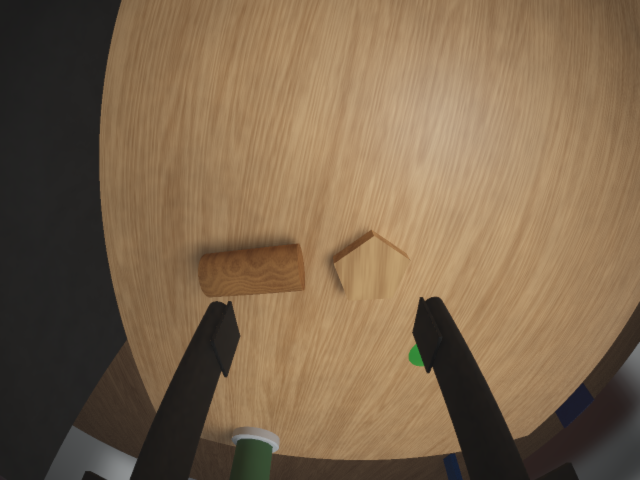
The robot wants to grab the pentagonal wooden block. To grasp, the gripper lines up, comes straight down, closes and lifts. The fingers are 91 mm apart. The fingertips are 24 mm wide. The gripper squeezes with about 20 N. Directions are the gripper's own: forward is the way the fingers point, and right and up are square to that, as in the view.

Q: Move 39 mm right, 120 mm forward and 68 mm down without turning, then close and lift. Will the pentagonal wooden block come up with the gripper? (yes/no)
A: yes
